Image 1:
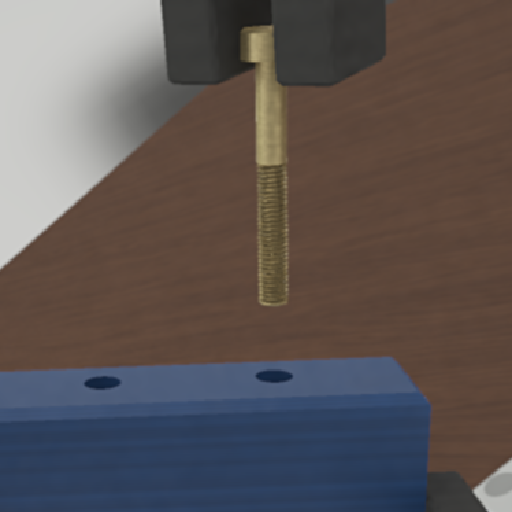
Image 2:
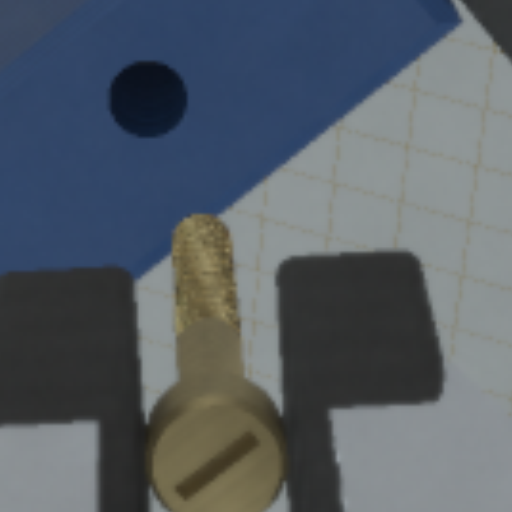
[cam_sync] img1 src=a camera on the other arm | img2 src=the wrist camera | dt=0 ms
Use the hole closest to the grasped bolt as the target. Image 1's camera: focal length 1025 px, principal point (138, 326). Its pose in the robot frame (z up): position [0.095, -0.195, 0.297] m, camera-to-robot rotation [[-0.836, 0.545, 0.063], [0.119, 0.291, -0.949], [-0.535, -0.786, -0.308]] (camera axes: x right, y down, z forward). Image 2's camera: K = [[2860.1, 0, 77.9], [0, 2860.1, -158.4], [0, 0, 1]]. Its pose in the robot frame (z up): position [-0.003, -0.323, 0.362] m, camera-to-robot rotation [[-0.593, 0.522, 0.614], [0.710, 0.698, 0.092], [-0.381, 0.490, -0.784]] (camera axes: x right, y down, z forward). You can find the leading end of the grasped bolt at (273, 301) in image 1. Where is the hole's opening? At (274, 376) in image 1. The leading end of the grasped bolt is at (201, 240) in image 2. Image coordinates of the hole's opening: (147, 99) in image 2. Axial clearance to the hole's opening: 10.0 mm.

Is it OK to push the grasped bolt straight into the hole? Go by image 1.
Not yet. Tilt the grasped bolt's tail end 2 degrees away from the viewer, pivoting on its tip. Move the grasped bolt 5.3 mm away from the viewer. Then push it straight in.
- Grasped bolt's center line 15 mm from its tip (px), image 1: (271, 154)
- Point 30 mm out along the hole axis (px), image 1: (276, 96)
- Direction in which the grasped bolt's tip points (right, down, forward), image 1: [0.06, 0.94, 0.33]
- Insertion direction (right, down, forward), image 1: [0.03, 0.95, 0.30]
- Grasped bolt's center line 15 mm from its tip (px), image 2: (209, 354)
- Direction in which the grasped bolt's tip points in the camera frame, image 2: [0.02, -0.20, 0.98]
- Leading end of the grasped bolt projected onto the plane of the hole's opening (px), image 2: (198, 185)
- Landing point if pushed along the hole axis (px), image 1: (273, 393)
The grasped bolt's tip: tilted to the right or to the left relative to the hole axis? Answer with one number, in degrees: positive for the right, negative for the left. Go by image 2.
0
